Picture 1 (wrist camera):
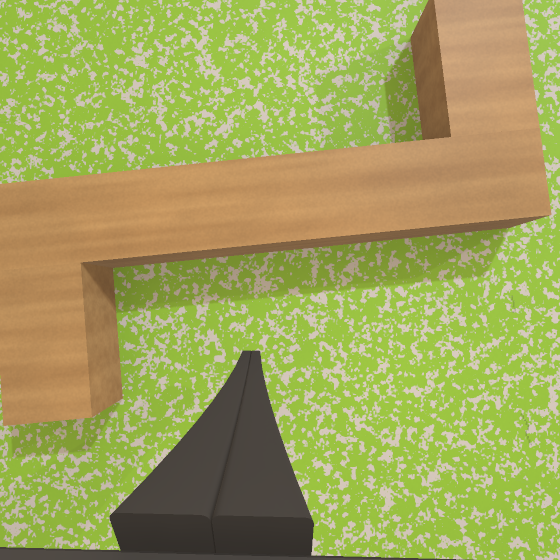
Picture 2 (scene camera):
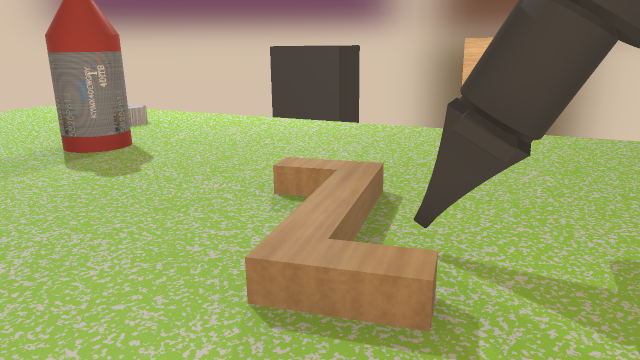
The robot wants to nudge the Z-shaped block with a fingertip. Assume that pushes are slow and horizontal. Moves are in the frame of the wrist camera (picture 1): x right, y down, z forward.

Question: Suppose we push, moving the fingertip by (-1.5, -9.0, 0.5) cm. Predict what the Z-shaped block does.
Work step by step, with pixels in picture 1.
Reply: The push goes from (252, 358) to (204, 67).
In picture 1, it goes mostly up.
The center of mass is at (267, 208).
The push's line passes left of the center of mass.
Pushing up, left of the center of mass, turns it clockwise.
Answer: It slides, and turns clockwise by about 35° (seen from above).
